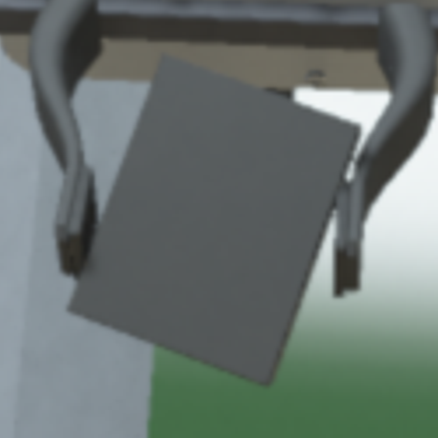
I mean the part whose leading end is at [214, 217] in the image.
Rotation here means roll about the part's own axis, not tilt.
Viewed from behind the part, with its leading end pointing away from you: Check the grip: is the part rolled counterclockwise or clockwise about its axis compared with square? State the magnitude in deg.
Counterclockwise, 17°

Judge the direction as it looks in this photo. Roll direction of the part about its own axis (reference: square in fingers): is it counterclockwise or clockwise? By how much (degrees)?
Clockwise, 17°
